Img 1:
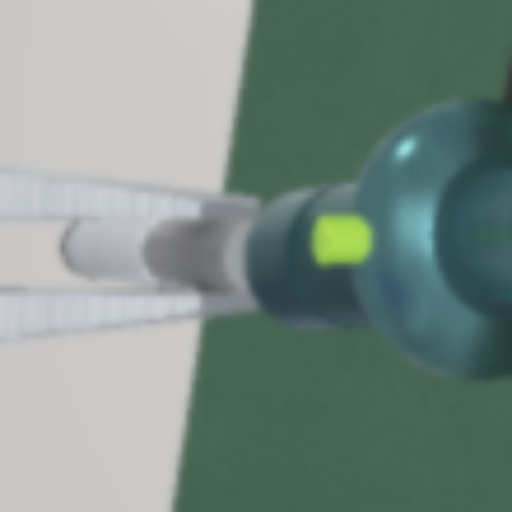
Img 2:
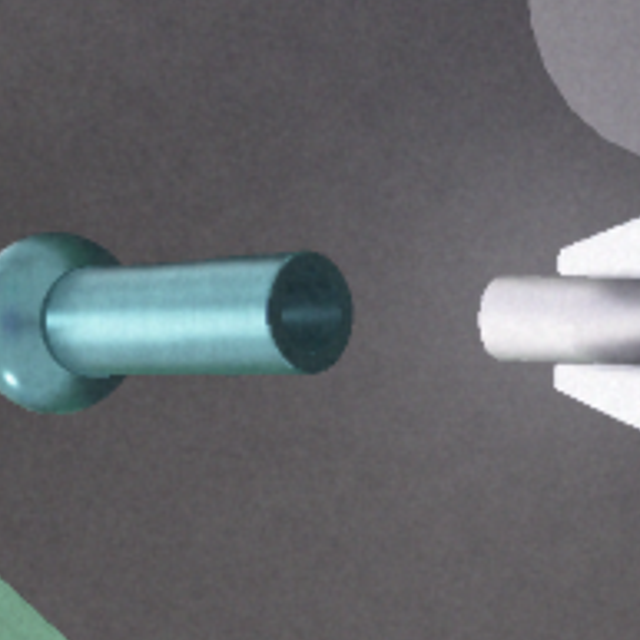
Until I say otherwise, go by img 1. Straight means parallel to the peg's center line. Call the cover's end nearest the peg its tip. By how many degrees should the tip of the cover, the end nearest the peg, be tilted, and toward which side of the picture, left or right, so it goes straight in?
4° to the right
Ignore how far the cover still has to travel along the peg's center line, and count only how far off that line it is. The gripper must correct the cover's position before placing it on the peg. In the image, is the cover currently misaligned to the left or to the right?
To the left
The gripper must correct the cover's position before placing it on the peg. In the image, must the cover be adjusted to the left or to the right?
To the right
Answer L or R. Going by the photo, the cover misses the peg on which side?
L
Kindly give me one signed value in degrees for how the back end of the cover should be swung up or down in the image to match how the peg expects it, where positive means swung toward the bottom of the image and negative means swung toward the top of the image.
+3°
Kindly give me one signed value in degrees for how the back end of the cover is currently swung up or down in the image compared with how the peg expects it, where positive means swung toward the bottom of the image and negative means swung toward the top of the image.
-3°
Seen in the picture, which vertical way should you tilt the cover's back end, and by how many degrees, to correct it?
Down, 3°
